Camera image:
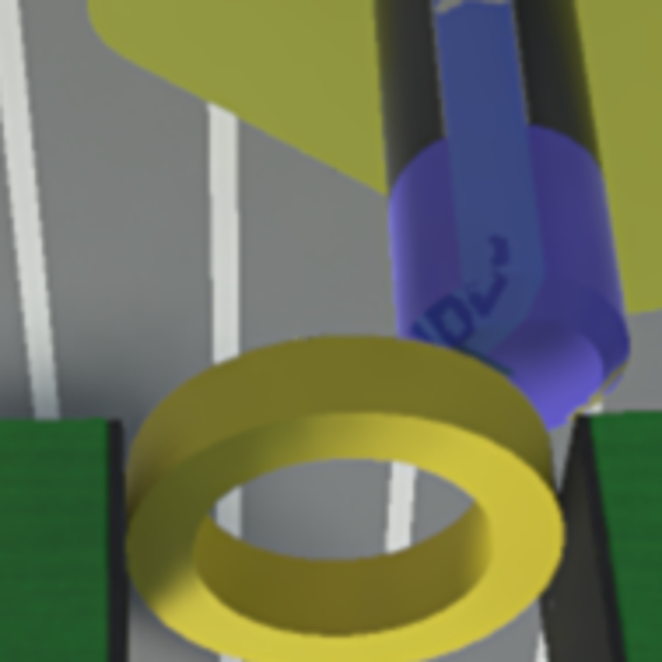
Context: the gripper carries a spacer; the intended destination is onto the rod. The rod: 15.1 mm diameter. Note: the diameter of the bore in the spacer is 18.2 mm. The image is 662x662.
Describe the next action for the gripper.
Swing the spacer's rear end 3.3° toward the viewer, pivoting on its leading end. Shift the spacer 12 mm to the right and 3 mm away from the viewer. Then guide it straight on.
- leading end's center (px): x=339, y=472
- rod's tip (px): x=517, y=379
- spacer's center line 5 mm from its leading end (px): x=342, y=537
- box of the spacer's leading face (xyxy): [127, 330, 552, 594]
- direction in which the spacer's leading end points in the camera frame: [-0.01, -0.82, 0.57]

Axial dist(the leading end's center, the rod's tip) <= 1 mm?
no
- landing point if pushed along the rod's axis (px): x=334, y=362
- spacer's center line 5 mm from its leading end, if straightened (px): x=342, y=534
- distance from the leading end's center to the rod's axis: 12 mm
